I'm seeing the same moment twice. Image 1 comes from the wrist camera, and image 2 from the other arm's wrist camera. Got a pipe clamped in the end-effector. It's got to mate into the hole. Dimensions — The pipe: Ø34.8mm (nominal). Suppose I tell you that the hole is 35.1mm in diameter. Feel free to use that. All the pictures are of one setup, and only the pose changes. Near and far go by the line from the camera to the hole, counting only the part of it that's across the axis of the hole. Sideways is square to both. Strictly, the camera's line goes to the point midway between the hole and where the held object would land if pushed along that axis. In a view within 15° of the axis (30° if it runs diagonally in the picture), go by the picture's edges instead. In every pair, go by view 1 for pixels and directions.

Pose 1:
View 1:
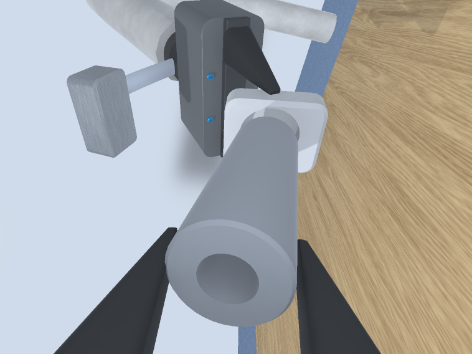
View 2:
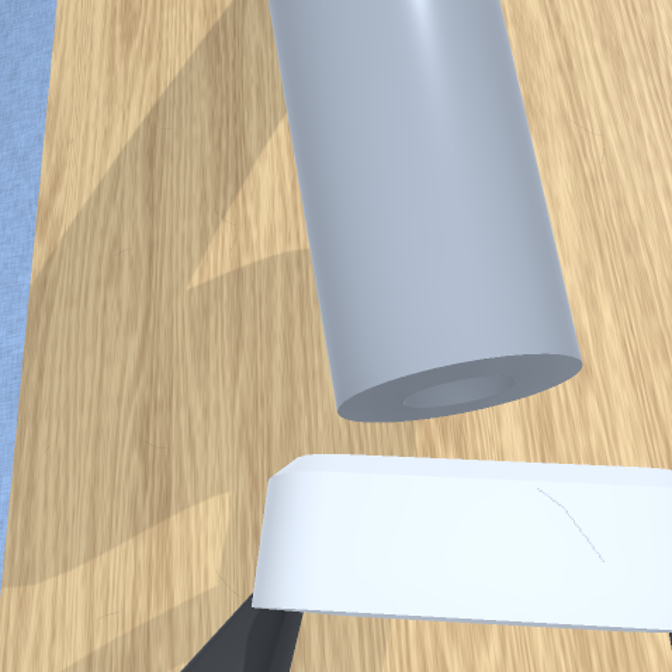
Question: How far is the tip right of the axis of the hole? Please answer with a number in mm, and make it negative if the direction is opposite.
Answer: -2.2
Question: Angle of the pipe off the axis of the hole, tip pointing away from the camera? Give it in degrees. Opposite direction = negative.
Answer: 15
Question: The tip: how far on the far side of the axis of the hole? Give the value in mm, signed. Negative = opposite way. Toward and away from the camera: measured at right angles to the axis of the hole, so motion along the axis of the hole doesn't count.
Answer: -1.5
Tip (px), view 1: (265, 147)
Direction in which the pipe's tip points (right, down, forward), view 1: [0.22, -0.39, 0.89]

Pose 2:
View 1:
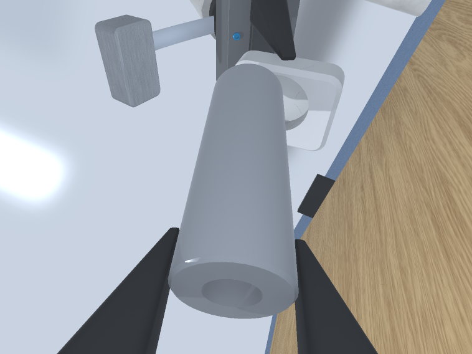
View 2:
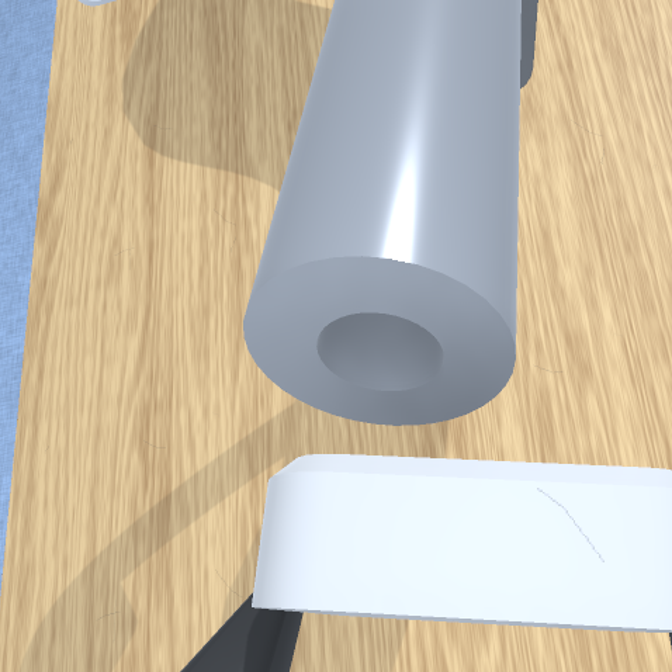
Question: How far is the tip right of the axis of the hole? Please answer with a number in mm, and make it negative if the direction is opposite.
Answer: -15.2
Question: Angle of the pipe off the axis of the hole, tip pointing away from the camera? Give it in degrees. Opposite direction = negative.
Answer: 5
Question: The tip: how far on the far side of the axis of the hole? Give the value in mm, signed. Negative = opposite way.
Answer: -6.6
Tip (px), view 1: (247, 96)
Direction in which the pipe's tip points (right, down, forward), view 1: [0.10, -0.68, 0.72]

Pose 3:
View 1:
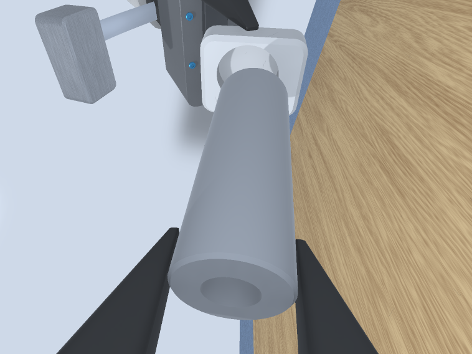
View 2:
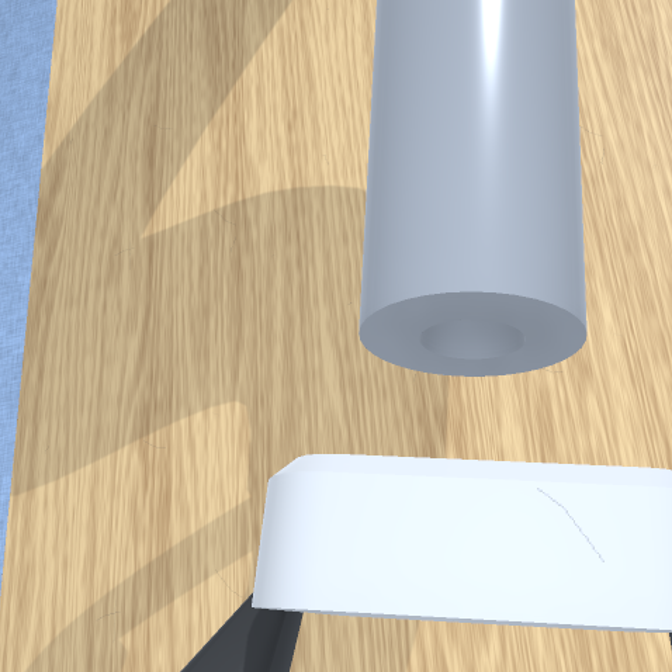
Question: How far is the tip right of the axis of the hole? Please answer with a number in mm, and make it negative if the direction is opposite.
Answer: 4.0
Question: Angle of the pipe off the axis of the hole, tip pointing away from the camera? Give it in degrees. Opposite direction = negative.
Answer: 2
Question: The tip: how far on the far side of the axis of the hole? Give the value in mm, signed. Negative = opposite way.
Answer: 0.0
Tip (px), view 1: (253, 100)
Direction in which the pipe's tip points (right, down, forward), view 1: [0.13, -0.66, 0.74]

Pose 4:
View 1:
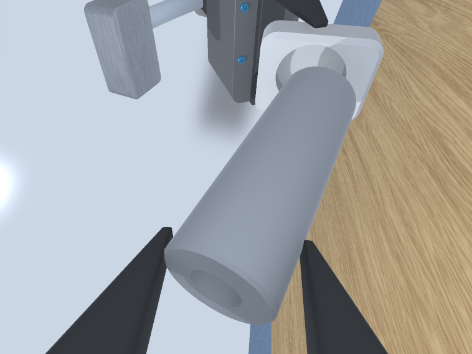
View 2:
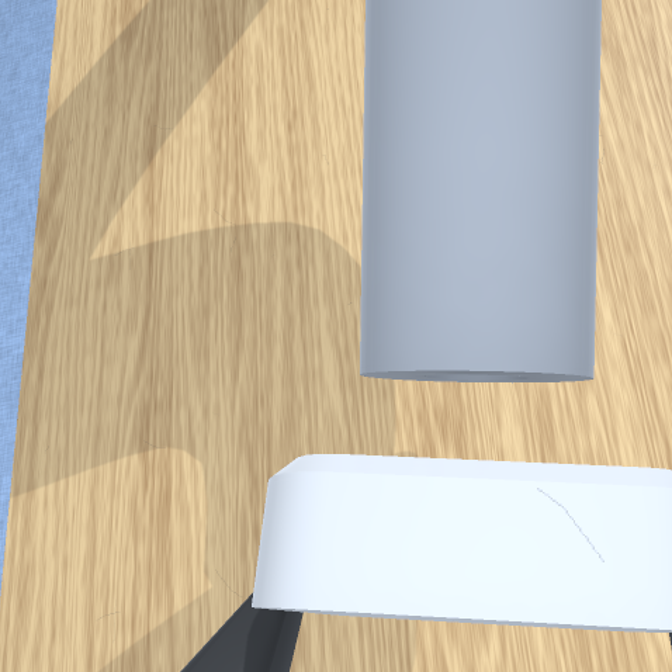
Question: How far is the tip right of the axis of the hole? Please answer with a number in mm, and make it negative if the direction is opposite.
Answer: 2.9
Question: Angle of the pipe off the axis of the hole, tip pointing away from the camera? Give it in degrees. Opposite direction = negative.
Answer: 6
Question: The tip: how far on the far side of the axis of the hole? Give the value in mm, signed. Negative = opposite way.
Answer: 1.6
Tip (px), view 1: (316, 101)
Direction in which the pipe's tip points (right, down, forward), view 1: [0.46, -0.63, 0.62]

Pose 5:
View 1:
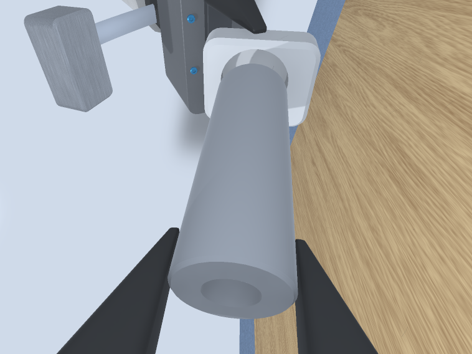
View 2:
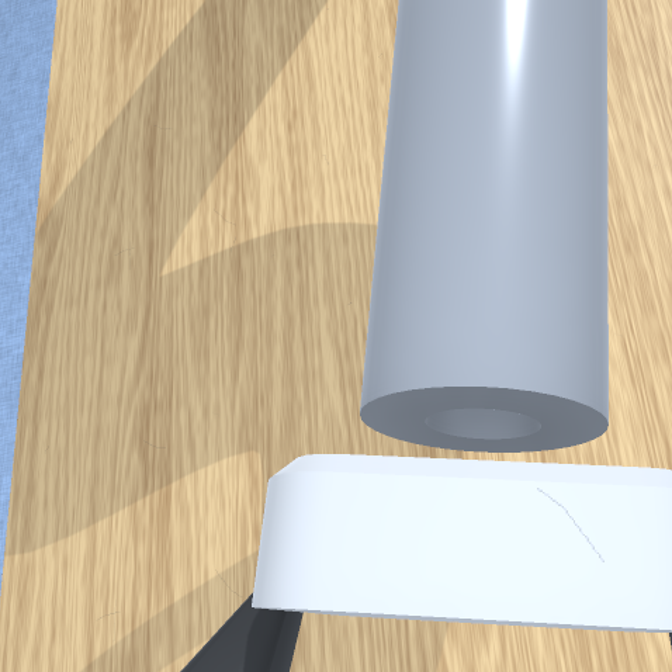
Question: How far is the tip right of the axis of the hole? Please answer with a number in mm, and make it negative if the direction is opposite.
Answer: -0.7
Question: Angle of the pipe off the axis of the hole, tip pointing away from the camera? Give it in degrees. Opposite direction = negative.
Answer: 0
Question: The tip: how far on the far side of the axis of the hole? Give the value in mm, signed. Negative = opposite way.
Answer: 2.2
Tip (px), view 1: (251, 96)
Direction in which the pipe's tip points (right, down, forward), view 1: [0.12, -0.68, 0.72]
